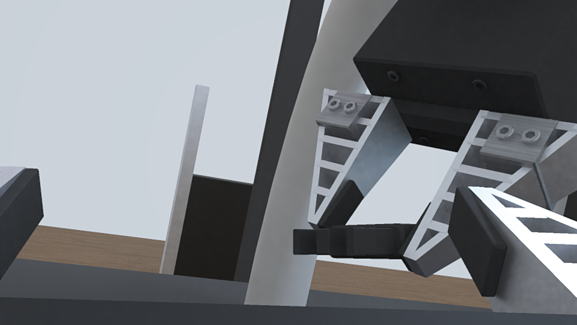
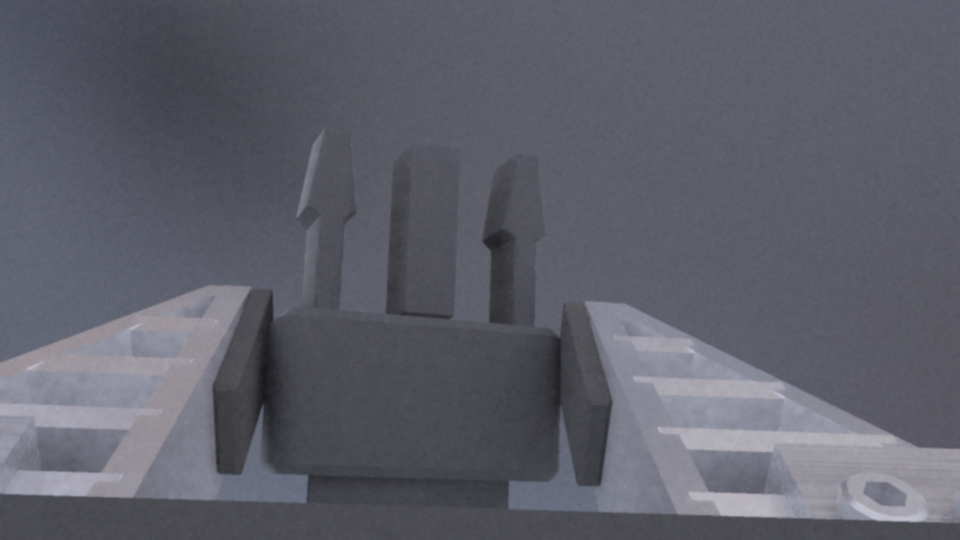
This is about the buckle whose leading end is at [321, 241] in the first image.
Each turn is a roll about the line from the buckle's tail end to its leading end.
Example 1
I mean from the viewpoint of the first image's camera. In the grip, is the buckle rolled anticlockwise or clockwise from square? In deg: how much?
16° anticlockwise

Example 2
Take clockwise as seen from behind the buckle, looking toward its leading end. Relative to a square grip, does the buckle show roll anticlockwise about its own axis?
No

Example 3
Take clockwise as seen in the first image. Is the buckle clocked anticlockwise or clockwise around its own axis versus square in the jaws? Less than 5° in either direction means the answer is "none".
Anticlockwise
